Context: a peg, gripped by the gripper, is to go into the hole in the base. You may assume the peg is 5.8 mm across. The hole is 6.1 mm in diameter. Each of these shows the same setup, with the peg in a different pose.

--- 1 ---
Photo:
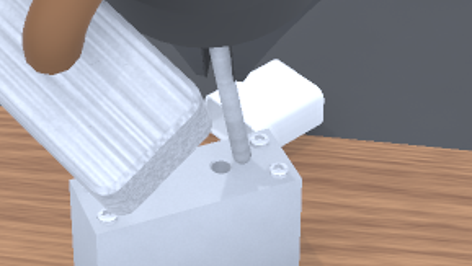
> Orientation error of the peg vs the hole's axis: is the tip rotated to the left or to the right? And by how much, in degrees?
Right, 10°
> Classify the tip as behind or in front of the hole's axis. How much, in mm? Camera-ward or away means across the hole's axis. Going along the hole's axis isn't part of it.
Behind, 1.7 mm
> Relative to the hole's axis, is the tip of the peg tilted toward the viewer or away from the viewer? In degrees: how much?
Toward, 2°
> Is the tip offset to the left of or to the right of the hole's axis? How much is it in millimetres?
Right, 7.0 mm

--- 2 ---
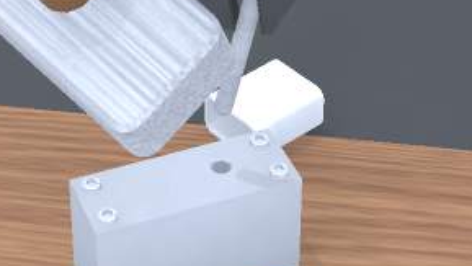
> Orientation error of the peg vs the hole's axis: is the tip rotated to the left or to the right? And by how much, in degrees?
Left, 12°
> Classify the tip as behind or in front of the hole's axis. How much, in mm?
0.0 mm
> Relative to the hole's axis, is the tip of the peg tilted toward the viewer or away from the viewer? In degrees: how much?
Away, 2°
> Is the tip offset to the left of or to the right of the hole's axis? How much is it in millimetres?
Right, 0.1 mm

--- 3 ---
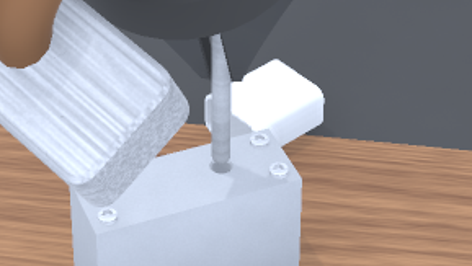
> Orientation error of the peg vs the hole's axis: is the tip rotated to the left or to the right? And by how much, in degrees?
0°
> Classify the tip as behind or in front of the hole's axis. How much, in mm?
0.0 mm
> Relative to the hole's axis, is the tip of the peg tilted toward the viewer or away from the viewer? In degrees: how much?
0°
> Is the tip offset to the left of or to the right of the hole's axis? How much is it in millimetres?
Left, 0.1 mm

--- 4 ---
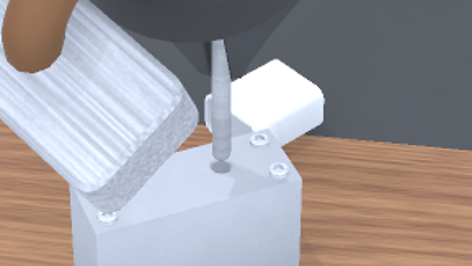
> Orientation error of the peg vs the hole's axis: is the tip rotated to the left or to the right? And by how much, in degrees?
0°
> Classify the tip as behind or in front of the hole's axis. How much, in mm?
0.0 mm
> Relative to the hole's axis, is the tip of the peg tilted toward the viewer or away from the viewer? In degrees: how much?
0°
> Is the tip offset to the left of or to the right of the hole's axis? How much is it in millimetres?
0.0 mm

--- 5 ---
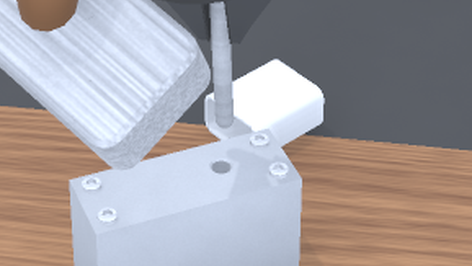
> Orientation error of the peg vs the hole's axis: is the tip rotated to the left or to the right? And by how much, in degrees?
Right, 2°
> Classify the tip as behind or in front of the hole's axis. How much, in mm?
Behind, 7.7 mm
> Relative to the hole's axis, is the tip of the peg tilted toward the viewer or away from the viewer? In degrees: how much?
Toward, 1°
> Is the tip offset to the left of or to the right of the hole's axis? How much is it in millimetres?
Right, 1.1 mm

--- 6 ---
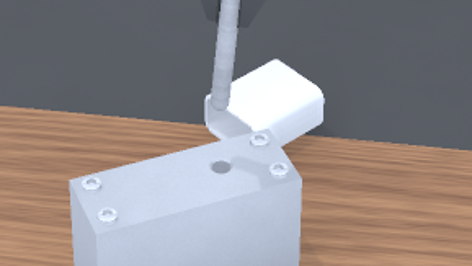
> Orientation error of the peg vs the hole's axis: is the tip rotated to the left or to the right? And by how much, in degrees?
Left, 5°
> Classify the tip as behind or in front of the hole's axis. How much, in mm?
Behind, 5.5 mm
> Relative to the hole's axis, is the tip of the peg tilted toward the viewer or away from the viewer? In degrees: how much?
Away, 1°
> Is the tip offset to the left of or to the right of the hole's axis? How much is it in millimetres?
Left, 0.7 mm

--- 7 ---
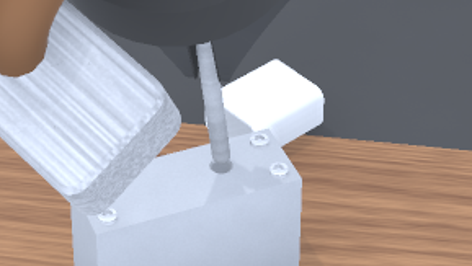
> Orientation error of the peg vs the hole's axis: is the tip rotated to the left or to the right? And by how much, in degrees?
Right, 6°
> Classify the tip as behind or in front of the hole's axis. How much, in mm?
Behind, 1.6 mm
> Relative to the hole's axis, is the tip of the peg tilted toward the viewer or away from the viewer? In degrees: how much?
Toward, 1°
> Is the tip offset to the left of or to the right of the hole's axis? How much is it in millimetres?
Right, 0.3 mm

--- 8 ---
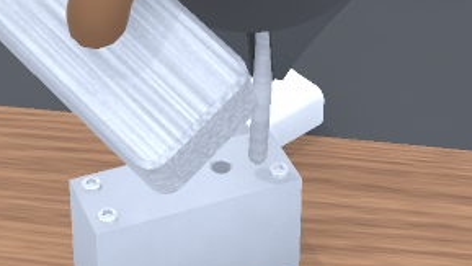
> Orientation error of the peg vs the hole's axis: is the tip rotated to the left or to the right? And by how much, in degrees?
Left, 2°
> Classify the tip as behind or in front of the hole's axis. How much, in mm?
In front, 2.5 mm
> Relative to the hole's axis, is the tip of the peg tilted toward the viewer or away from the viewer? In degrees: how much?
Toward, 2°
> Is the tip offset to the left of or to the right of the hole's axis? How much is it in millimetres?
Right, 11.2 mm
